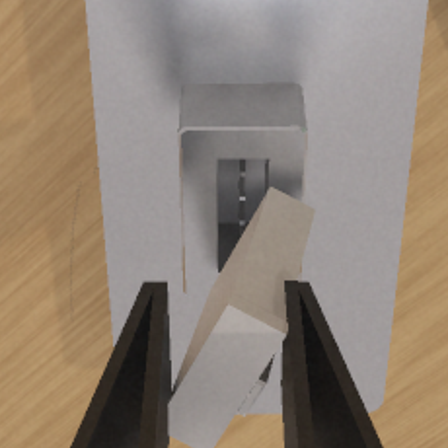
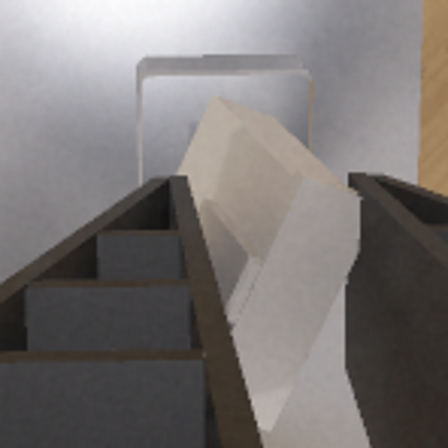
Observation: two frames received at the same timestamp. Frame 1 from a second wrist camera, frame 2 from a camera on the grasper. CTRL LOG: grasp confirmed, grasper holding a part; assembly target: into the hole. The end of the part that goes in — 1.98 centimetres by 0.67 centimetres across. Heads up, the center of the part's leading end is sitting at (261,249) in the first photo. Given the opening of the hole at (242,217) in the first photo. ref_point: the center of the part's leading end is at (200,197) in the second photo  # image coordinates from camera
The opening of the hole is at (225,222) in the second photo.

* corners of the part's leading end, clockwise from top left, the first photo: (271,185), (315,208), (253,310), (210,288)
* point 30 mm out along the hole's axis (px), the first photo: (246,390)
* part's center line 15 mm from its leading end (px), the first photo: (239,318)
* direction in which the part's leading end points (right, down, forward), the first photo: [0.21, -0.40, 0.89]
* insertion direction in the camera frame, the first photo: [-0.01, -0.52, 0.86]
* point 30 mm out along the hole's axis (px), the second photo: (248,312)
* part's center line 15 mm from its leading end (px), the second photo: (245,254)
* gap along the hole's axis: 3 mm
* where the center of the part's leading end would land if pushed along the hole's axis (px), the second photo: (198,191)
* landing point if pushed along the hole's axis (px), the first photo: (261,235)

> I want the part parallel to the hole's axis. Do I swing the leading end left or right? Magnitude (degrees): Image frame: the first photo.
12.3° left

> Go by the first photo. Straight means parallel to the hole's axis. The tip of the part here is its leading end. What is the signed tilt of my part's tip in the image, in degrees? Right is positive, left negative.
12.3°

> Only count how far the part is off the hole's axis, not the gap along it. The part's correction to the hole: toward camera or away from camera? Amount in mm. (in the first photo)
Toward camera, 3 mm.

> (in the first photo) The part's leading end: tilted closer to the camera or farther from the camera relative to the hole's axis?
farther

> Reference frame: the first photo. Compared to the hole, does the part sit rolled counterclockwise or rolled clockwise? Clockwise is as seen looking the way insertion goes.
clockwise

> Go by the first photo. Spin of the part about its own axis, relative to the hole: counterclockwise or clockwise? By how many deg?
24.1° clockwise

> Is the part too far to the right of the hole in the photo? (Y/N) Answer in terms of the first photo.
Y

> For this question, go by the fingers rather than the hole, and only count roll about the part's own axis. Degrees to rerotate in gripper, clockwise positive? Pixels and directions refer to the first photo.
-24.8°

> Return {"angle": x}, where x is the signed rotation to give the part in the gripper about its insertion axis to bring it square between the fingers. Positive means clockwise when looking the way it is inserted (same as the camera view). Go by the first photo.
{"angle": -24.8}

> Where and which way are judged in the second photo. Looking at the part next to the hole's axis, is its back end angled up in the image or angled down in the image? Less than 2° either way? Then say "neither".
down

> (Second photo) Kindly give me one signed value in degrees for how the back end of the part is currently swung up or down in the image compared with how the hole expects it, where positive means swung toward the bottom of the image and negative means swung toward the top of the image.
+6.6°
